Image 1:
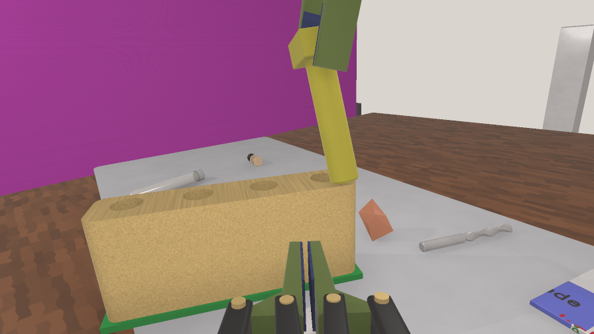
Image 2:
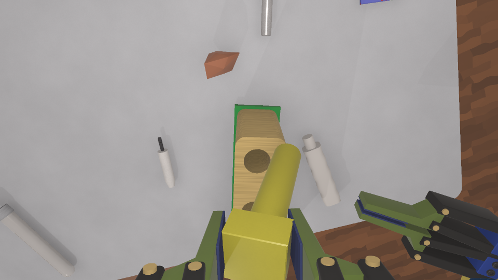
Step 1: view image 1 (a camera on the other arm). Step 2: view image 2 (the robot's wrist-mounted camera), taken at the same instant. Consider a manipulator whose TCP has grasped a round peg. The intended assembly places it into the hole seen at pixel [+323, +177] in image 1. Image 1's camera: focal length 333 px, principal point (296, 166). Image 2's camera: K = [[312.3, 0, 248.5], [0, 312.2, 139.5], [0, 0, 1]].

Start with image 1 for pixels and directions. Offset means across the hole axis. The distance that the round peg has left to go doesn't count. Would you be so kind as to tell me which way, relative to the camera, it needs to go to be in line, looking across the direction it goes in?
Away from the camera
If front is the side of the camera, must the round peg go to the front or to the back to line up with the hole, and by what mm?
To the back, 17 mm.
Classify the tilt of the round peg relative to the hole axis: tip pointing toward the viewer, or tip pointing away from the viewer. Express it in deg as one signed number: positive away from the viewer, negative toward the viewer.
-13
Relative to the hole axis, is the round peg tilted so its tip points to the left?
no
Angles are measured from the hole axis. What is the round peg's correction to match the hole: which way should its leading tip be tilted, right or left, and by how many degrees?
Left, 11 degrees
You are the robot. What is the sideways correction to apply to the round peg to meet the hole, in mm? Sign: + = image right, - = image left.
-15 mm
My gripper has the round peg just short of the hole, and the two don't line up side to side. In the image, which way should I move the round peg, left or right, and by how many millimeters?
Left, 15 mm
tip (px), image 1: (344, 181)
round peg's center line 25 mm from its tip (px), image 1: (337, 145)
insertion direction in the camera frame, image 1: [0.05, 0.95, 0.31]
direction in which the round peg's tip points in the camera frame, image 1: [0.22, 0.97, 0.07]
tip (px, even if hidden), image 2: (287, 154)
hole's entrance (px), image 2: (257, 161)
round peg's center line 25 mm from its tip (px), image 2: (281, 172)
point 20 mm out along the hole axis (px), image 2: (258, 174)
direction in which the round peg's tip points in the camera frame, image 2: [0.26, -0.45, 0.86]
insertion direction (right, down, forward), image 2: [-0.01, -0.37, 0.93]
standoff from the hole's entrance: 3 mm
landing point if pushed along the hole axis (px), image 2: (287, 152)
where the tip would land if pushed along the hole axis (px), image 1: (344, 185)
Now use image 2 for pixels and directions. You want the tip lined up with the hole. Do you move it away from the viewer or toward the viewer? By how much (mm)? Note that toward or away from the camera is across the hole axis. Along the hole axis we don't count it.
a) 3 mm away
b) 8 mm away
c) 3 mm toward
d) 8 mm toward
a
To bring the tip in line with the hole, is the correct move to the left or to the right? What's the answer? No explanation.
left
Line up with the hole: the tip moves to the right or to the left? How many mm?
23 mm left
